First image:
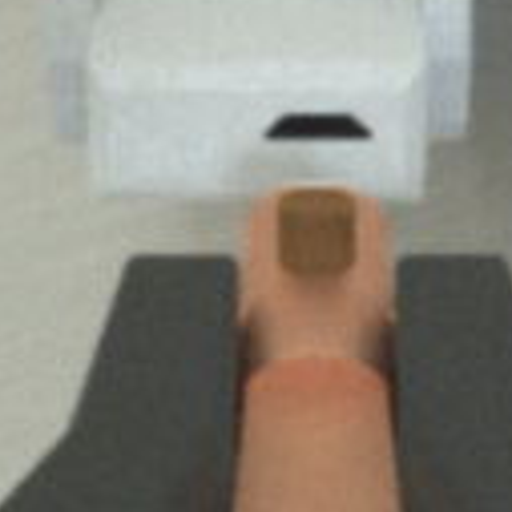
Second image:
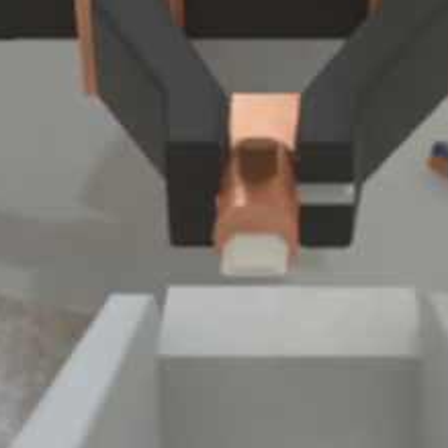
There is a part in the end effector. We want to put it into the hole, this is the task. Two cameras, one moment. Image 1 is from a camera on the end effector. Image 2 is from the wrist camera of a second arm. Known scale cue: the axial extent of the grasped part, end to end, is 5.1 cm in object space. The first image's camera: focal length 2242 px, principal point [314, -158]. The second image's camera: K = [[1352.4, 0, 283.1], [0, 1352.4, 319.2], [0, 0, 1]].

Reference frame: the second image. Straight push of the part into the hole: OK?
Yes. It's lined up and straight, so slide it straight in.
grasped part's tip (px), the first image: [316, 189]
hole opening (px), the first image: [317, 126]
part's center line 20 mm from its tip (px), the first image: [316, 337]
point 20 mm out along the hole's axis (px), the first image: [318, 257]
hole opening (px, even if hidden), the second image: [248, 316]
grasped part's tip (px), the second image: [253, 270]
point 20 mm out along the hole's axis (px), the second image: [255, 235]
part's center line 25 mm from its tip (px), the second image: [260, 182]
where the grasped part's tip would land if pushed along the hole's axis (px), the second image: [249, 315]
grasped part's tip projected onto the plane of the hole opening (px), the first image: [316, 125]
